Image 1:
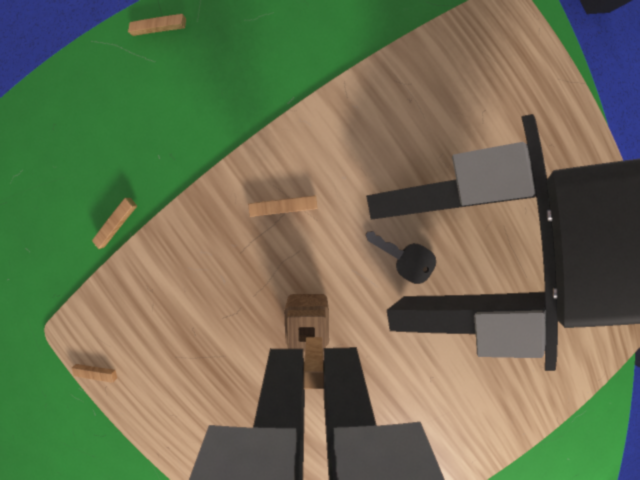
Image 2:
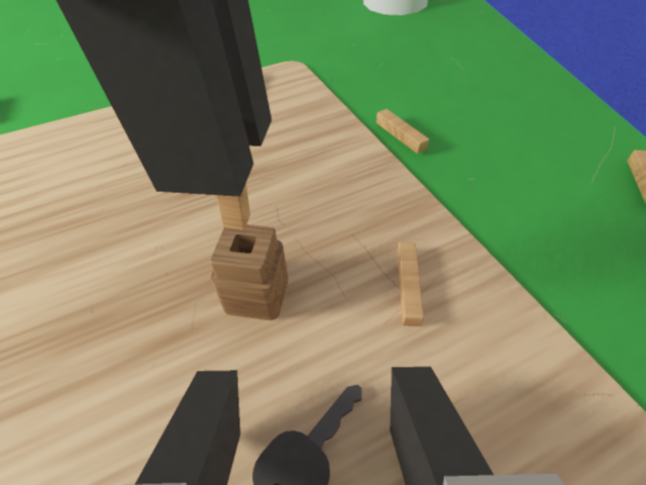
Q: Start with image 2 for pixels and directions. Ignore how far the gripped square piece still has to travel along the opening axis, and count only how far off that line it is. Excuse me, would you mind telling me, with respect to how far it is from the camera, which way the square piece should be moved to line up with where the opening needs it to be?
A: Farther from the camera
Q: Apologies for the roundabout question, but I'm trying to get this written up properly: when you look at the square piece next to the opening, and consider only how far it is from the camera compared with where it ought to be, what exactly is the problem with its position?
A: It's too close to the camera
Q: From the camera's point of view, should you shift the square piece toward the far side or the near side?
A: The far side
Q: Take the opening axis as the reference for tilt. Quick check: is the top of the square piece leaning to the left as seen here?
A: No.
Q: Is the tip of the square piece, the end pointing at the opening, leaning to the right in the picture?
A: No
